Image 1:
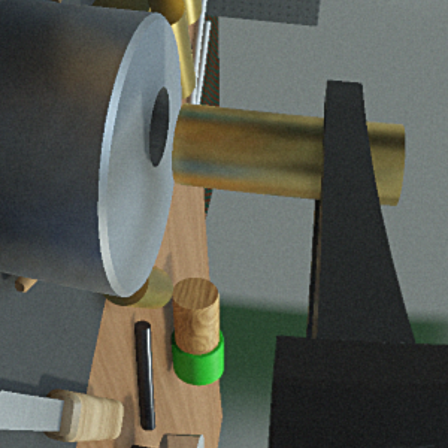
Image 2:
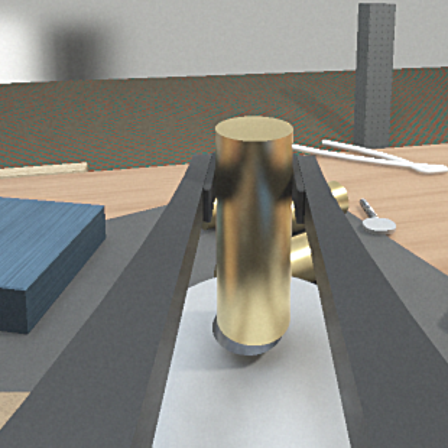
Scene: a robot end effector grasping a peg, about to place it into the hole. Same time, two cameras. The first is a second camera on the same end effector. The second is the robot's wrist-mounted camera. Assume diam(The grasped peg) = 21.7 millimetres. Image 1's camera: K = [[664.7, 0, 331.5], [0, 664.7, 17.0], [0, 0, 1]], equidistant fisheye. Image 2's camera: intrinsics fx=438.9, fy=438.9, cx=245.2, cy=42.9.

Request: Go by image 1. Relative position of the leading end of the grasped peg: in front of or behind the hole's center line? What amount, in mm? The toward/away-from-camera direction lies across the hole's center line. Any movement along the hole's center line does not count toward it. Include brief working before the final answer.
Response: Image 1: leading end at (181, 143), hole at (159, 127)
Image 2: leading end at (253, 315), hole at (247, 325)
Let g be the gap along the axis, d the offset away from image 1's camera, and s the offset downward in image 1
s ≈ 3.7 mm
In image 1 it looks 6.1 mm out along the axis: 0.97 g + 0.23 d = 6.1
In image 2 it looks 1.7 mm across the axis (right is positive): 0.51 d + 0.86 s = 1.7
Solving: g = 7.0 mm, d = -2.9 mm
Answer: 2.9 mm in front
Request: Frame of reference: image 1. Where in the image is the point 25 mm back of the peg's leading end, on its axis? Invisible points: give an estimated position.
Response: (275, 154)
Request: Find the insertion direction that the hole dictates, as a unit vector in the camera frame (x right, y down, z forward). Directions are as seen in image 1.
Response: [-1.00, -0.10, -0.01]
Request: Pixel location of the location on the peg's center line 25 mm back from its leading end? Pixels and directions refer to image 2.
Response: (253, 236)
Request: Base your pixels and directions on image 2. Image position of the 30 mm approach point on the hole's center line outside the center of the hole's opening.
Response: (248, 234)
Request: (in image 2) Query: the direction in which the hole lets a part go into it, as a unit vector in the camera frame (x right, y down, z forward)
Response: [-0.01, 0.99, 0.13]
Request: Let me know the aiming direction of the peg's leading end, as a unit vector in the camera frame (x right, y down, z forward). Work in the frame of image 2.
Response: [0.00, 0.99, 0.13]
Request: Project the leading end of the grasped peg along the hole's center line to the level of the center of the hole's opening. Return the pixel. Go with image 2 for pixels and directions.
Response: (253, 337)
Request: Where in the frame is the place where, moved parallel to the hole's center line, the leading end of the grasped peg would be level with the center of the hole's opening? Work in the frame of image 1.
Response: (155, 140)
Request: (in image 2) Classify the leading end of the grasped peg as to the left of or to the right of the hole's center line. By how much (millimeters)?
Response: 1.7 mm right
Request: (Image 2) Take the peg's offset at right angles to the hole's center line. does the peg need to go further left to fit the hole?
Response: yes
